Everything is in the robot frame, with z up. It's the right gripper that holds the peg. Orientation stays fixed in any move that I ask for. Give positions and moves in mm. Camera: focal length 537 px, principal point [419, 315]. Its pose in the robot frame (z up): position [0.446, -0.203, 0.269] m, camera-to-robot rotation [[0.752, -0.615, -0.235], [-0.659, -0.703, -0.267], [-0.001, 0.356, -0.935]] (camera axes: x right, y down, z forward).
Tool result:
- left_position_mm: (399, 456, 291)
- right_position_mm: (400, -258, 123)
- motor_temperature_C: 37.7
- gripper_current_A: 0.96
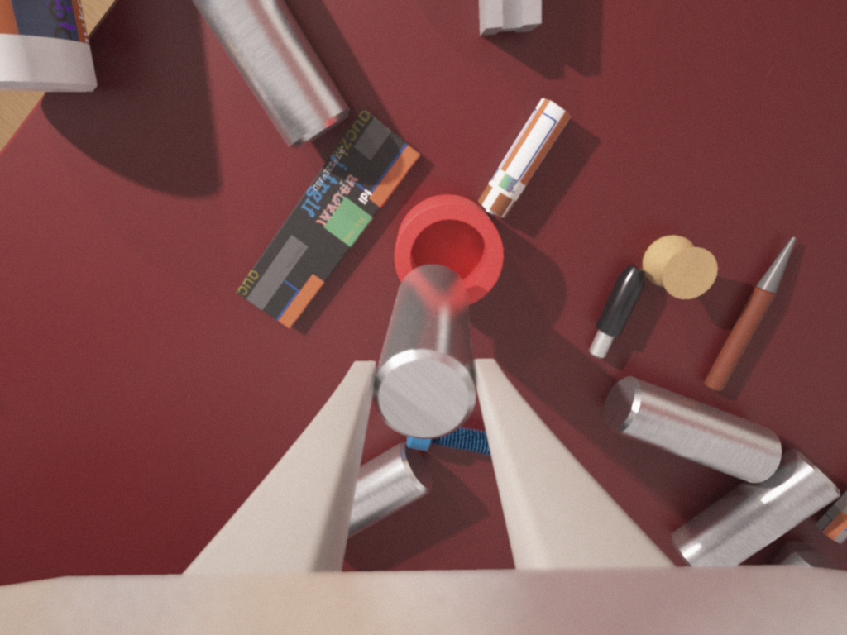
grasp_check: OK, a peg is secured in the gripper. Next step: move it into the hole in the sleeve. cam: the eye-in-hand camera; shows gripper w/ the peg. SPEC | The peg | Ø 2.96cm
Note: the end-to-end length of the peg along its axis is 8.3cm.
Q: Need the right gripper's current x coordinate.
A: 400
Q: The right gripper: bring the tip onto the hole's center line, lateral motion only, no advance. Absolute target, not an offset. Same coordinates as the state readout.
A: (415, -252, 123)
